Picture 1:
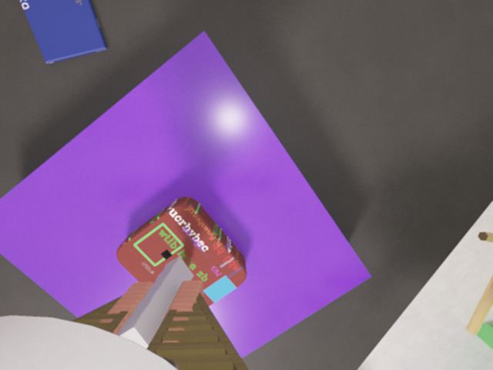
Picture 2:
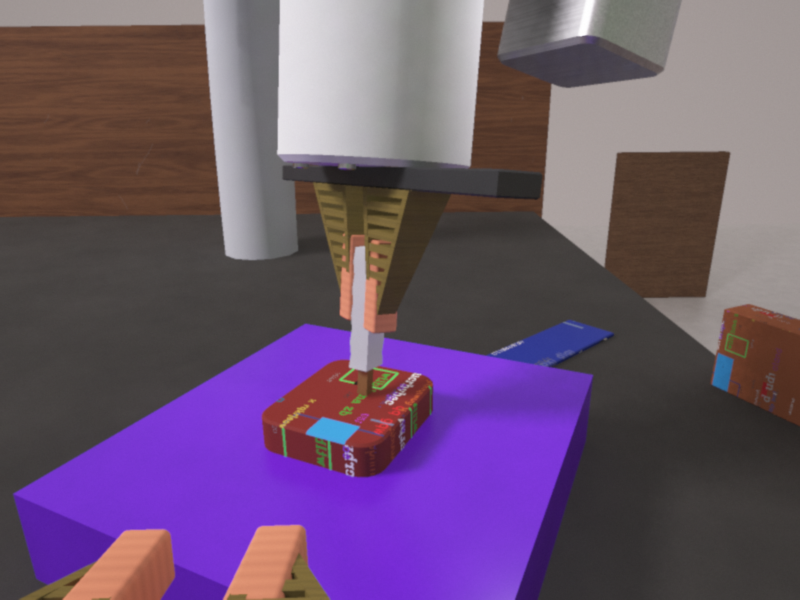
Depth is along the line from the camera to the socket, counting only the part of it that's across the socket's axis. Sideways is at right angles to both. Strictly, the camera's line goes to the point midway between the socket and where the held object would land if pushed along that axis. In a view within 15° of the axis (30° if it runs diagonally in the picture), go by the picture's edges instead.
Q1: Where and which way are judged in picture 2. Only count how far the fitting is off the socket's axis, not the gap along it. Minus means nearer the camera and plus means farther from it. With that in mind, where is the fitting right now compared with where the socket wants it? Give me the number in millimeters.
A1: -9.0 mm
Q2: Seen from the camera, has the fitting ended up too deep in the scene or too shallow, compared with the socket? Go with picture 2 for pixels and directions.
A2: Too shallow
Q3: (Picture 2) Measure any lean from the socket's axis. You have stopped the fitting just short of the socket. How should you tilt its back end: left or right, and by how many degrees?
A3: Left, 4.5°
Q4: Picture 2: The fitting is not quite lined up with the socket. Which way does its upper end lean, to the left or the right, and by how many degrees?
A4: To the right, 4.5°
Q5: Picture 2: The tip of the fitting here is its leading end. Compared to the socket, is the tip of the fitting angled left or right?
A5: Left.
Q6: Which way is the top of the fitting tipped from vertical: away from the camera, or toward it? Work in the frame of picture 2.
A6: away
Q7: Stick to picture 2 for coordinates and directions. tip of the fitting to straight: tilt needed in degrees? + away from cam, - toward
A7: +6.9°
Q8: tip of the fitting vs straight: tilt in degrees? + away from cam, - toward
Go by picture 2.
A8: -6.9°
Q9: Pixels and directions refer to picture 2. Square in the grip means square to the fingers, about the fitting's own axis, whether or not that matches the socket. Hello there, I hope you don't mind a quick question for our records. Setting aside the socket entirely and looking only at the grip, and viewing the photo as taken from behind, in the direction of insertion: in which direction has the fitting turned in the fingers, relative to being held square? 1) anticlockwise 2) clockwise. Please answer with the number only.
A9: 1
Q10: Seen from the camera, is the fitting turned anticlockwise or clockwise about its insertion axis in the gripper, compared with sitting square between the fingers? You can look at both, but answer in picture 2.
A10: Anticlockwise
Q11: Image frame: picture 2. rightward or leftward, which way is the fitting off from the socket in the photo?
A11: rightward
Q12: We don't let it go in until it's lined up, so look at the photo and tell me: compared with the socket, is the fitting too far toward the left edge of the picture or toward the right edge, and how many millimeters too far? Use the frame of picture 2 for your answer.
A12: Toward the right edge, 1.4 mm
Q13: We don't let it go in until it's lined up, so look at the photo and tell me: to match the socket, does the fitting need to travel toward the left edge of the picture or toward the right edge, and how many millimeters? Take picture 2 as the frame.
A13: Toward the left edge, 1.4 mm
